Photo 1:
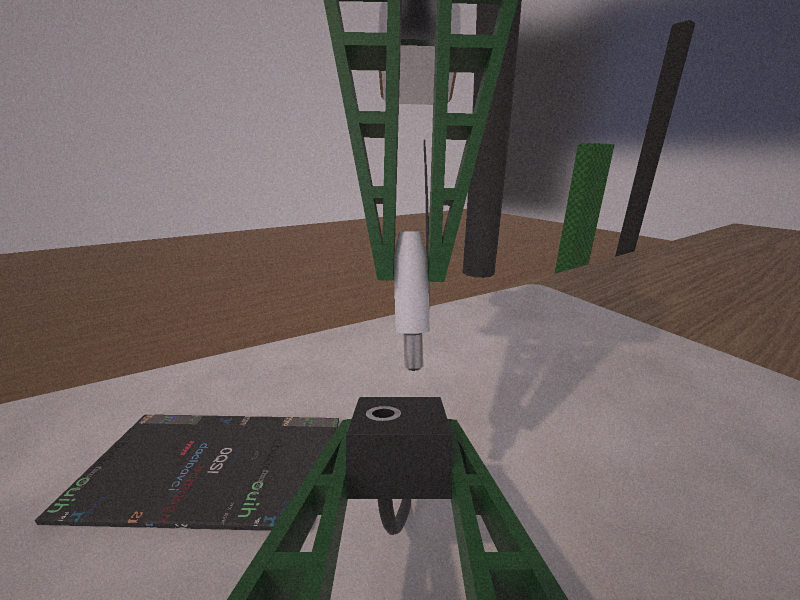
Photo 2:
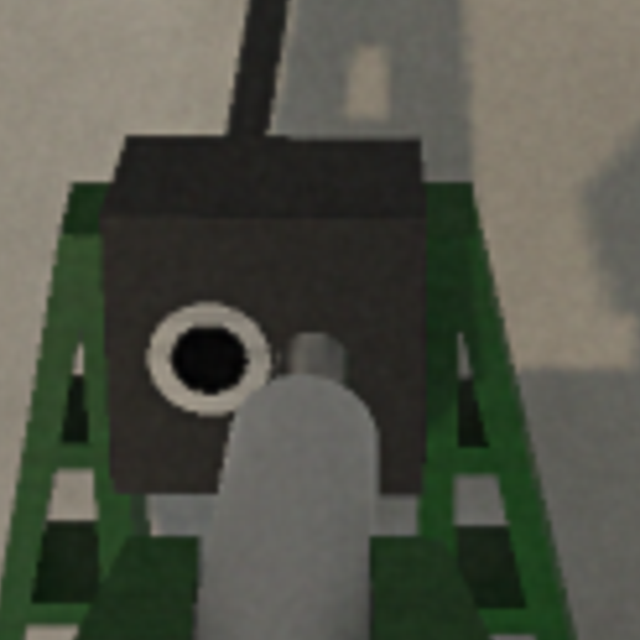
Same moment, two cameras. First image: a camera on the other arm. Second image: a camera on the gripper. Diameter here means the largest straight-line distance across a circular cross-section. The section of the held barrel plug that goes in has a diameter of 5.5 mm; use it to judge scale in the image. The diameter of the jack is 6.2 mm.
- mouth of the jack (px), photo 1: (383, 413)
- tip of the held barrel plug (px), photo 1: (414, 369)
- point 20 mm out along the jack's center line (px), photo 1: (383, 340)
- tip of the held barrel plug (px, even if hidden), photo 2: (313, 362)
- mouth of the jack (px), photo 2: (209, 359)
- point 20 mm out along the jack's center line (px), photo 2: (184, 507)
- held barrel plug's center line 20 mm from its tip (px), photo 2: (294, 519)
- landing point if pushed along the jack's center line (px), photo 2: (317, 293)
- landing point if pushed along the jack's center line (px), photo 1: (413, 405)
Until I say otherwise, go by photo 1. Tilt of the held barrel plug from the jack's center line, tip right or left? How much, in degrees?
2 degrees right
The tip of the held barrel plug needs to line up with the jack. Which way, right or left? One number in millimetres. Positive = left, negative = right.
8.6
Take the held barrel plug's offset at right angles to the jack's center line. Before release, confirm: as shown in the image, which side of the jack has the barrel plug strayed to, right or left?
Right
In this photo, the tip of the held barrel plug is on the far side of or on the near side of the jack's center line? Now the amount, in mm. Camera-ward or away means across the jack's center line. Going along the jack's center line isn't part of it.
5.7 mm to the far side
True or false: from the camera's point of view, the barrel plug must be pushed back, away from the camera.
False
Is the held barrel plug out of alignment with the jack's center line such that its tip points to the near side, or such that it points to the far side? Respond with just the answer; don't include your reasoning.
near side
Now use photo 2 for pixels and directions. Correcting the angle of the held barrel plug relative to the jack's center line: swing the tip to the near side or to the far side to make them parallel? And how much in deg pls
1 degree to the near side
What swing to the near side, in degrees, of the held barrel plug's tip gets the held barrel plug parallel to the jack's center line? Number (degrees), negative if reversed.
1
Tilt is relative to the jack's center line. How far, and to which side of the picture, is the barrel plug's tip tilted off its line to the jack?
2° to the right
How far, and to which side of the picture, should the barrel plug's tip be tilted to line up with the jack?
2° to the left
